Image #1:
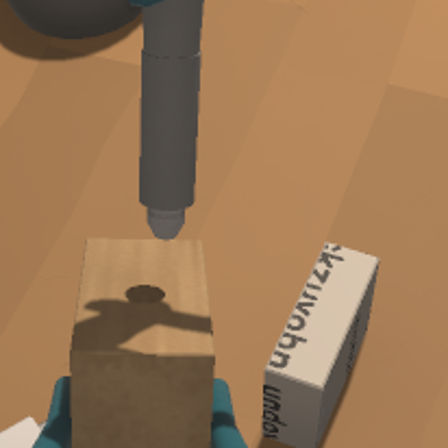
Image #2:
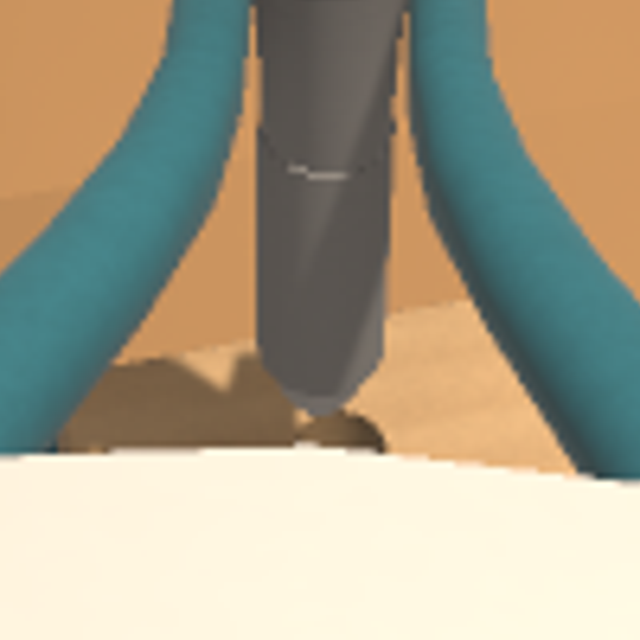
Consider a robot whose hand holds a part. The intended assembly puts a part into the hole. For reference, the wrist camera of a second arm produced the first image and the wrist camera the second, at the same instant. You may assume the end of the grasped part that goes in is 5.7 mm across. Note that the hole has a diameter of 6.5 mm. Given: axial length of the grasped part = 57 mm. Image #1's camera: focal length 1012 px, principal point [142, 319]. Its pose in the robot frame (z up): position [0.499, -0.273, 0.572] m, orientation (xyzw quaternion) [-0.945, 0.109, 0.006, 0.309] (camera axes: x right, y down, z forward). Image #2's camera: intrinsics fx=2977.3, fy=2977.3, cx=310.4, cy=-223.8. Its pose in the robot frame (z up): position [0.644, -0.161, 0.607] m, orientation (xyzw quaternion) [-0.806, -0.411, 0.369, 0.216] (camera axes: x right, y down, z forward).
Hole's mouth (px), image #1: [144, 294]
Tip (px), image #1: [165, 235]
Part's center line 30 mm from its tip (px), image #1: [172, 35]
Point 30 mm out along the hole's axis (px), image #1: [148, 109]
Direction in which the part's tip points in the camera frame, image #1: [-0.02, 0.87, 0.49]
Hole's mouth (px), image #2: [340, 449]
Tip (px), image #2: [319, 394]
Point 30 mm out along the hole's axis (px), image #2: [354, 174]
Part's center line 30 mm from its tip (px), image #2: [327, 99]
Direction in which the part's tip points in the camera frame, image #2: [-0.01, 0.72, 0.69]
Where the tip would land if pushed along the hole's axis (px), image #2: [315, 492]
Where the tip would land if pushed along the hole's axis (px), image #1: [163, 301]
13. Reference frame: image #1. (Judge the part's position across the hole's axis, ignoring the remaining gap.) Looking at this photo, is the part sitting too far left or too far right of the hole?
It's sitting too far right.
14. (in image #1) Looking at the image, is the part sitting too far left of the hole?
No
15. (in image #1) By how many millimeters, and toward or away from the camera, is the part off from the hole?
2.5 mm toward the camera.
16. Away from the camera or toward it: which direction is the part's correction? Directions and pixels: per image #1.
Away from the camera.
